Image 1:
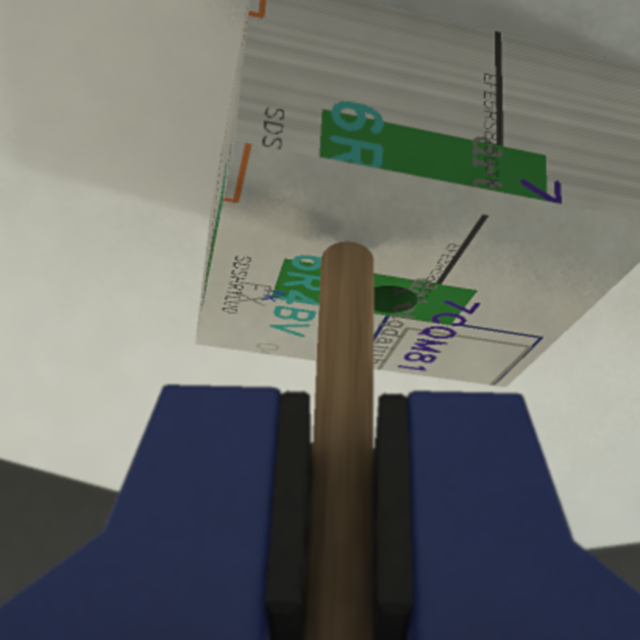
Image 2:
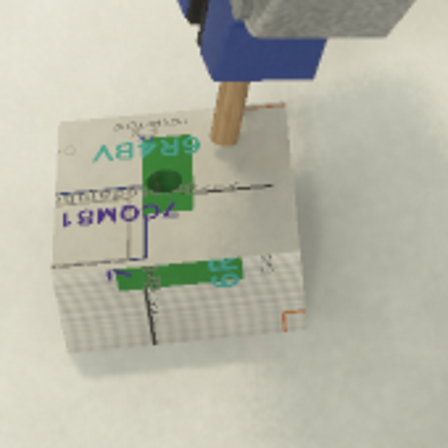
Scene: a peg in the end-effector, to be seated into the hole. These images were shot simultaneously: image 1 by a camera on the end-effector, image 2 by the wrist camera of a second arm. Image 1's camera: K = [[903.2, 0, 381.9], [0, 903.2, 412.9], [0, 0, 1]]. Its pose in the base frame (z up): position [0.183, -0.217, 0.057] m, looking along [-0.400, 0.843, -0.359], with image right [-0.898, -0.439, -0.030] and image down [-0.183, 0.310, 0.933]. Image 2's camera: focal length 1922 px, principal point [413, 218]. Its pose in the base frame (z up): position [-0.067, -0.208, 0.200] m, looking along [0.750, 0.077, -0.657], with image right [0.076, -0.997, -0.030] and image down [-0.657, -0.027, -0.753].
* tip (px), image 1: [347, 260]
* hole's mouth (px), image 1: [389, 299]
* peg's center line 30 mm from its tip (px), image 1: [339, 598]
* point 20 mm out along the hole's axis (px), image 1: [383, 504]
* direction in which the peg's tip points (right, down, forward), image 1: [-0.01, -0.81, 0.58]
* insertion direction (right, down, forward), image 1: [0.03, -0.93, 0.36]
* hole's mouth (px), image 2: [164, 181]
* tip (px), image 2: [223, 138]
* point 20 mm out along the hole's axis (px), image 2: [148, 74]
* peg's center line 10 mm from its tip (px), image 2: [234, 84]
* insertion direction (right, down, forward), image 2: [0.03, 0.75, 0.66]
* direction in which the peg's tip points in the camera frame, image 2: [-0.22, 0.77, 0.59]
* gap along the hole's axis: 2 mm
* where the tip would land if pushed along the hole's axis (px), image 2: [225, 149]
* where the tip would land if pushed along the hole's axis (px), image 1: [348, 237]
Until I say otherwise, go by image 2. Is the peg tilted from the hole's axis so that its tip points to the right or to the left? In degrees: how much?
left, 14.7°
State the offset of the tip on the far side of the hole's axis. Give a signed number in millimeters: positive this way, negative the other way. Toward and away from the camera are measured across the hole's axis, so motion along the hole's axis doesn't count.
6
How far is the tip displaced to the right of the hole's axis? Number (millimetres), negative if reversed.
10
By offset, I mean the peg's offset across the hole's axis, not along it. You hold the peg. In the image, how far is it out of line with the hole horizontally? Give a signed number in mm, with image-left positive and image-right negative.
-10 mm
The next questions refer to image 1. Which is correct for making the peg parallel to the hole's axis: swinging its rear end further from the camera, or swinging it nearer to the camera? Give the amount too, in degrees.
further, 14.7°
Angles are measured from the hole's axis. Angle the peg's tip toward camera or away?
toward
